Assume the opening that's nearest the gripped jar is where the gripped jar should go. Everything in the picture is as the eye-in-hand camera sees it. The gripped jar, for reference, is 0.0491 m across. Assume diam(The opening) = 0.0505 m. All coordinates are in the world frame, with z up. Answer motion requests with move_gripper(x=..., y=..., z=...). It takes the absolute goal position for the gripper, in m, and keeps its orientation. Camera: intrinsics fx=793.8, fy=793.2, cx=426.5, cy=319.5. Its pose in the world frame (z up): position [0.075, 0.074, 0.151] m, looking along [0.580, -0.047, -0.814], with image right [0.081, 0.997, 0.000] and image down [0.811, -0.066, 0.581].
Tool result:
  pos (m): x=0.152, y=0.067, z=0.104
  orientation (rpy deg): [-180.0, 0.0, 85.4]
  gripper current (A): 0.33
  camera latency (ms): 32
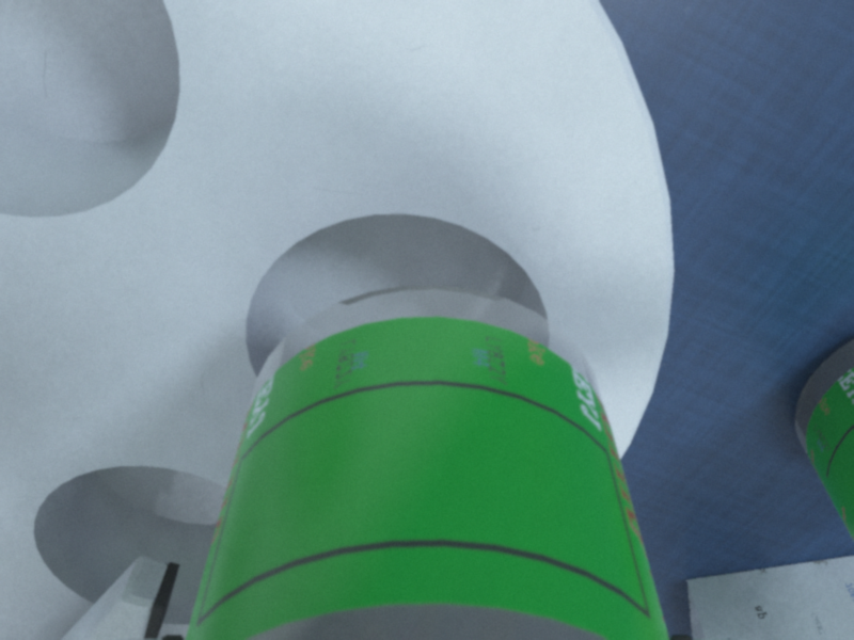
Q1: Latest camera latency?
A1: 32 ms
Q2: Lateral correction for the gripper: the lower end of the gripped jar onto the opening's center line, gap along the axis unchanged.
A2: move_gripper(x=0.155, y=0.062, z=0.104)
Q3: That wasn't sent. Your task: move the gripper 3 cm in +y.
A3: move_gripper(x=0.152, y=0.097, z=0.104)
